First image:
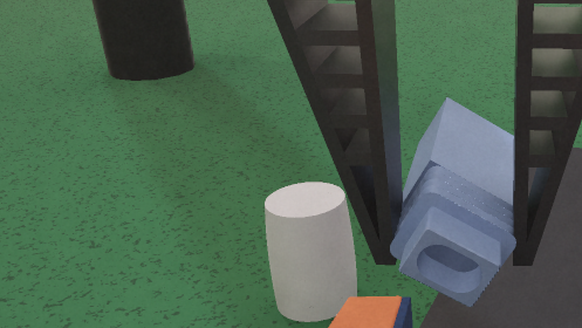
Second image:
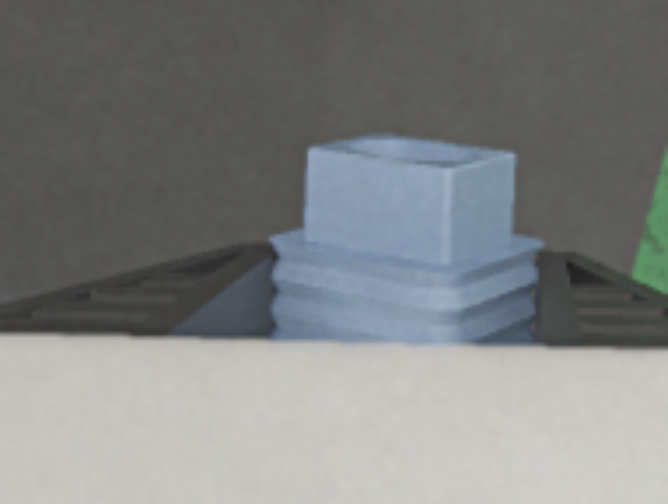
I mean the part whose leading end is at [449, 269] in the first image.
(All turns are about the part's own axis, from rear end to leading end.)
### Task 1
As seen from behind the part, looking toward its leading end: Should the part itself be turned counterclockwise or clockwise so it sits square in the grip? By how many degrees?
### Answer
31° clockwise
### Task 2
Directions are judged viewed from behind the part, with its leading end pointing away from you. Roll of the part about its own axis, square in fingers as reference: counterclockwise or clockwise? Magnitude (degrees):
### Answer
31° counterclockwise
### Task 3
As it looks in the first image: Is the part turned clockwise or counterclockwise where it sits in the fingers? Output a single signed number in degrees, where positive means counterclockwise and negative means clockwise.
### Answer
-31
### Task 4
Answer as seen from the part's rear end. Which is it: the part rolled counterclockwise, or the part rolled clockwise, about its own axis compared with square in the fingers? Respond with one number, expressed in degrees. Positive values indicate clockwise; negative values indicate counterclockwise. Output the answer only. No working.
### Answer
-31
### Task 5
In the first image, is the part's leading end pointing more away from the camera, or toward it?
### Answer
toward
